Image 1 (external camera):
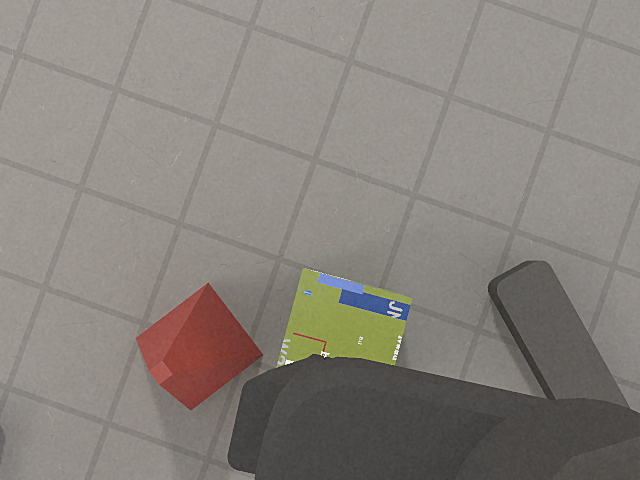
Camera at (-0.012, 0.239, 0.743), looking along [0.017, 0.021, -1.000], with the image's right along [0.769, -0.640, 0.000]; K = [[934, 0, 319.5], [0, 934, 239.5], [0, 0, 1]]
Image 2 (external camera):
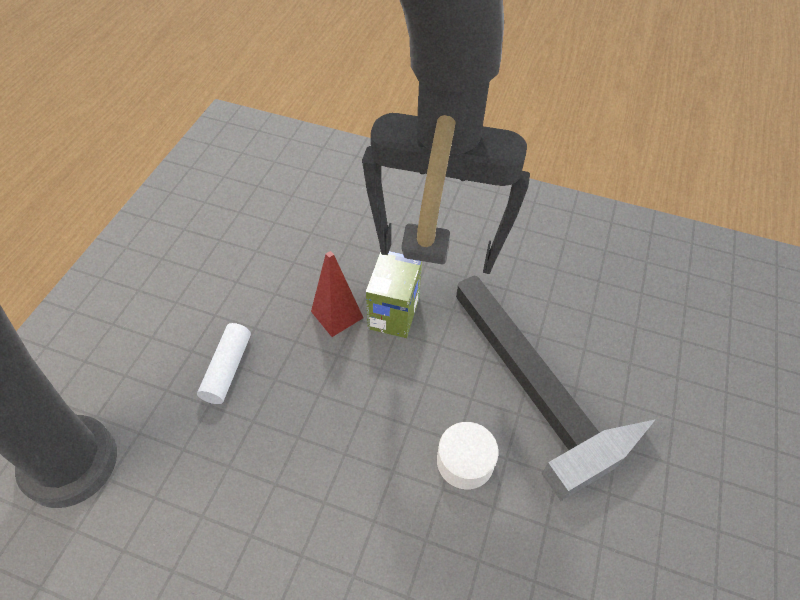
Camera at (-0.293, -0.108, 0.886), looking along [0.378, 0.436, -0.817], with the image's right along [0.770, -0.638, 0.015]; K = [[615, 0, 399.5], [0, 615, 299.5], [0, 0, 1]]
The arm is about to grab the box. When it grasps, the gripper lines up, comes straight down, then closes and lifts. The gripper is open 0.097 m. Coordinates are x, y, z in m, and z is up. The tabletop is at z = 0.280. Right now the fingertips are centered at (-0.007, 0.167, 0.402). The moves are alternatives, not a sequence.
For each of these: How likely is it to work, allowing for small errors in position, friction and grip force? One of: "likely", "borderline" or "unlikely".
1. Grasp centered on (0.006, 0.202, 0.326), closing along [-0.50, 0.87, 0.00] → borderline
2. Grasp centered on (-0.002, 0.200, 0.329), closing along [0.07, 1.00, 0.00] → unlikely
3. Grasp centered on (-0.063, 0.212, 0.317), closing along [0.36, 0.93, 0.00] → unlikely
